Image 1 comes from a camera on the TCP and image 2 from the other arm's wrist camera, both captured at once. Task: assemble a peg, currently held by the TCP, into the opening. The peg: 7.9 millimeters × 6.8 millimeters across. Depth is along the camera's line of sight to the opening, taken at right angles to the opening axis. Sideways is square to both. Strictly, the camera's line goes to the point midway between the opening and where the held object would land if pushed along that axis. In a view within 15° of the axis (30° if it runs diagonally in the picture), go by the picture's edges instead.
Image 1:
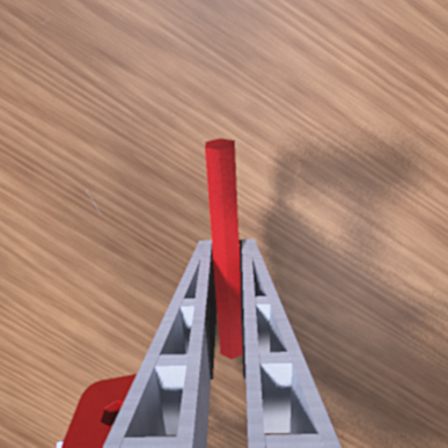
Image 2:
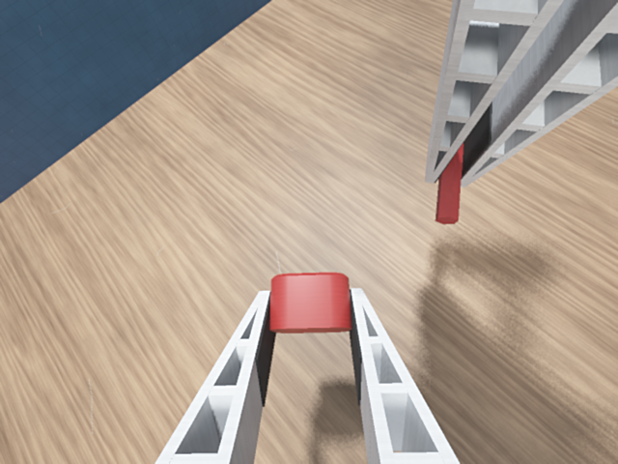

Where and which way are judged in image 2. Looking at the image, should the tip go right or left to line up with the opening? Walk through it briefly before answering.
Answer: Tip at [446, 220], opening at [320, 280]
Gap along the axis ≈ 19.6 mm
Pushed straight in, it lands at [455, 275]
Its miss has a component of 135.2 px right
Scale that way ≈ 3.02 px/mm
Offset = 135.2 / 3.02 = 44.8 mm
=> Left
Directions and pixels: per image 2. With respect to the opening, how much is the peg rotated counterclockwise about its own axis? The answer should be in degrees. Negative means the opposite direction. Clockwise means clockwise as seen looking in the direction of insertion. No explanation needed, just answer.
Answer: 0
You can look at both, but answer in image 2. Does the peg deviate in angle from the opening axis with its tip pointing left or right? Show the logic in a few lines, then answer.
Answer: Tip at [446, 220]
20 mm back along its center line: [450, 170]
If it were straight, that would be at [438, 170]
The difference has a component of 11.8 px right
At about 2.88 px/mm, that's 11.8 / 2.88 = 4.1 mm
Its tail end leans asin(4.1 / 20) = 12° that way, so its tip points left
=> Left
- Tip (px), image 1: [232, 348]
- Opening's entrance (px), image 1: [113, 412]
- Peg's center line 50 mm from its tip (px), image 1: [223, 200]
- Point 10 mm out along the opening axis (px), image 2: [319, 252]
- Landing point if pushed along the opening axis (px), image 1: [247, 394]
